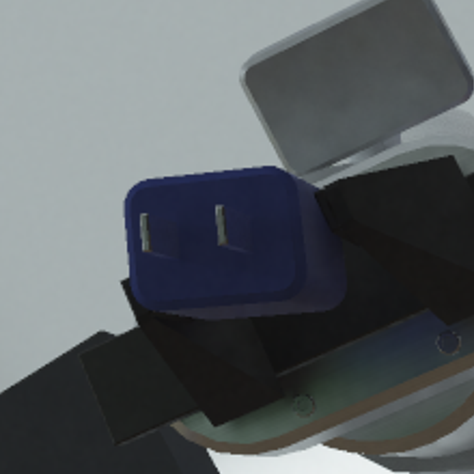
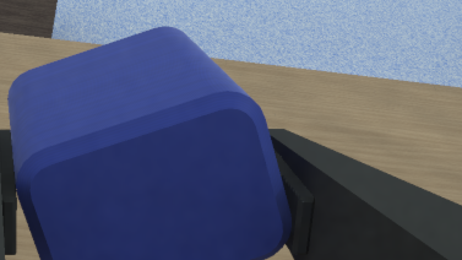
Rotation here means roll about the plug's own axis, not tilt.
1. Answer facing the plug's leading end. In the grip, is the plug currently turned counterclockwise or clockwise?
clockwise

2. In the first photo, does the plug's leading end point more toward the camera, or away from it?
toward

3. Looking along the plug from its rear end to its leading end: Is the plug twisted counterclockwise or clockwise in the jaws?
counterclockwise

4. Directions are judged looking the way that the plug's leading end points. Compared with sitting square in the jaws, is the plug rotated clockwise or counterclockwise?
counterclockwise
